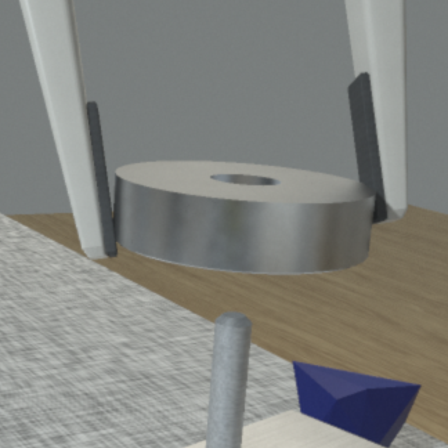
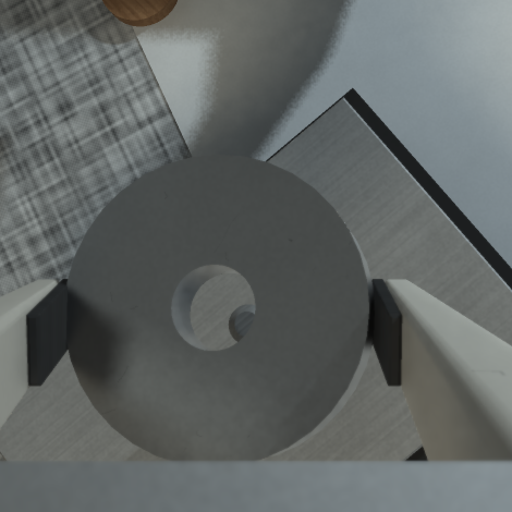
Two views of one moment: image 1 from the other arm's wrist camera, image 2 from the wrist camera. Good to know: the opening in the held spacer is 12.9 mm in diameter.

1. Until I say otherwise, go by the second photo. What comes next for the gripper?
It's lined up and straight, so slide it straight on.
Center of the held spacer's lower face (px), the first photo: [240, 242]
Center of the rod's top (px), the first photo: [234, 315]
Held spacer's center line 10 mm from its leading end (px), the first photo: [245, 188]
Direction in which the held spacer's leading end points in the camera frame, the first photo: [-0.08, 0.96, 0.29]
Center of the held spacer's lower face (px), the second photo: [229, 313]
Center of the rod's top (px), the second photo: [246, 324]
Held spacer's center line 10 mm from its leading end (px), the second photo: [215, 308]
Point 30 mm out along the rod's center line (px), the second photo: [206, 310]
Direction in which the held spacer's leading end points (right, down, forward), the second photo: [0.17, 0.16, 0.97]
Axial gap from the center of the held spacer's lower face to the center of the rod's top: 14 mm
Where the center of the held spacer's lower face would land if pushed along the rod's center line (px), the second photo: [246, 319]
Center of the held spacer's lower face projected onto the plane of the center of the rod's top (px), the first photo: [234, 316]
